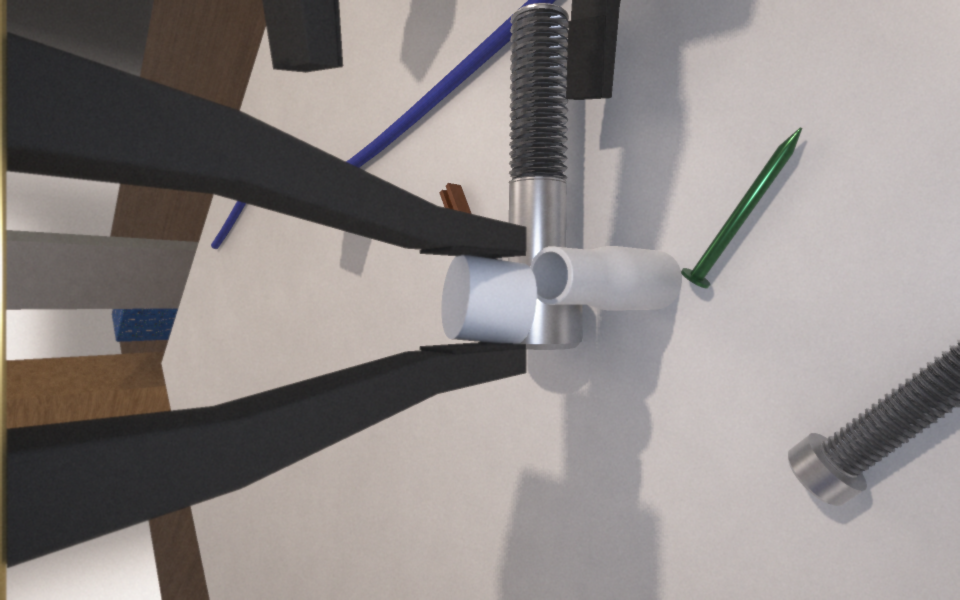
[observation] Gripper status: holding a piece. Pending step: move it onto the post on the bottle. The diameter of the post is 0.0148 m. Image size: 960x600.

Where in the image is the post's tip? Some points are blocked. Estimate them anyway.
(549, 275)

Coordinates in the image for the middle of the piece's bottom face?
(518, 304)

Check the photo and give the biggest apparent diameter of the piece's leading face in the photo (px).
82

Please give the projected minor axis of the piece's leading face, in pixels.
35

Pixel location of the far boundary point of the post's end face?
(528, 275)

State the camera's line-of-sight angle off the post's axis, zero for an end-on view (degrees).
41.2

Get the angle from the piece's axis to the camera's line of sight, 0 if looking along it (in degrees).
65.0

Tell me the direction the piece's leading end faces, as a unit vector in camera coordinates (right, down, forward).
[0.93, 0.11, 0.36]

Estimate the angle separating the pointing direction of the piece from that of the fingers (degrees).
21.6

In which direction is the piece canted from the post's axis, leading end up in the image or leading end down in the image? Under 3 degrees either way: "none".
down

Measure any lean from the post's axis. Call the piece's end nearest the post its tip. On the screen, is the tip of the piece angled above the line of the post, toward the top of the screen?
No

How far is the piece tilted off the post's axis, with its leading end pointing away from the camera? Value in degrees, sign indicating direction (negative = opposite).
-20.8

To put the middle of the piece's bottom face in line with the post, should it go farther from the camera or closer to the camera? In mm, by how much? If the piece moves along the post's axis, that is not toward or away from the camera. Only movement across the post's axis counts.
2.0 mm closer

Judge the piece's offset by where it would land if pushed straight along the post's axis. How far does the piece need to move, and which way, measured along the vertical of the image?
7.2 mm toward the top

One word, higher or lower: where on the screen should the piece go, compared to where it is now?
higher

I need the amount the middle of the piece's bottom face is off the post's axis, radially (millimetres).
7.5
